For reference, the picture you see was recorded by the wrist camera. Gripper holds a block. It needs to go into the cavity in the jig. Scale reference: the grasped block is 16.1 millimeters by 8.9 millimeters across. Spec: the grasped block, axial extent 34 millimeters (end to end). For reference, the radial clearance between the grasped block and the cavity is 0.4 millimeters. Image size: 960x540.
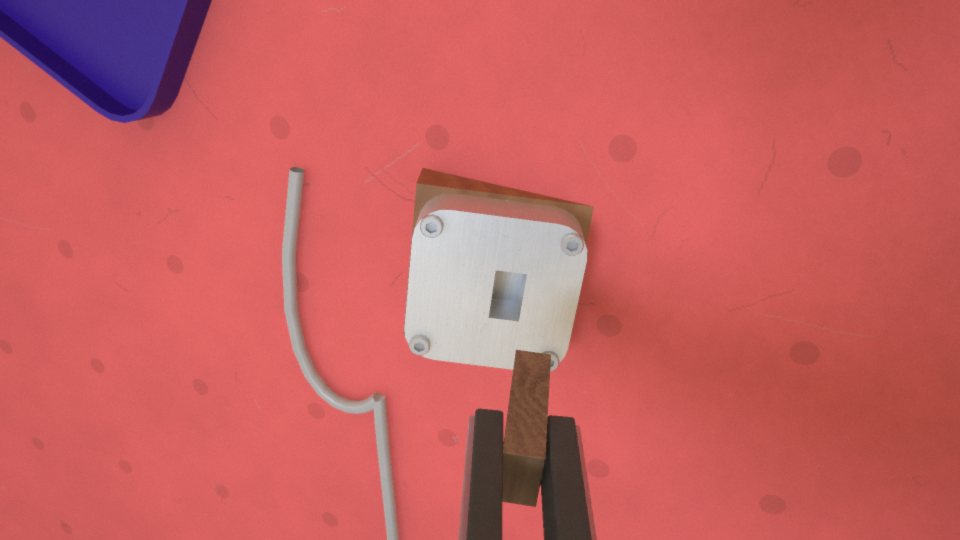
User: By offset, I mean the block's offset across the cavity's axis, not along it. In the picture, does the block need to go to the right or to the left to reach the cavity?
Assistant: It needs to go to the left.
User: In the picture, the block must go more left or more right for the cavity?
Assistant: More left
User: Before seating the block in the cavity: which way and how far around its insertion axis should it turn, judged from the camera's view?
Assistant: clockwise 2°
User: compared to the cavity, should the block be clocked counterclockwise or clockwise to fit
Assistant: clockwise
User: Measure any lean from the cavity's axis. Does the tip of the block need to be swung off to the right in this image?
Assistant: No.
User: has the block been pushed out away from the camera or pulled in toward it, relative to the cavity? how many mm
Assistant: pushed out away from the camera, 3 mm
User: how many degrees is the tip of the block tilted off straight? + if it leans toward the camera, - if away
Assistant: +7°
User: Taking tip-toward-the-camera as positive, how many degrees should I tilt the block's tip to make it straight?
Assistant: -7 degrees
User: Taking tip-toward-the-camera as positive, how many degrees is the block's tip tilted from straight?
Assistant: 7 degrees
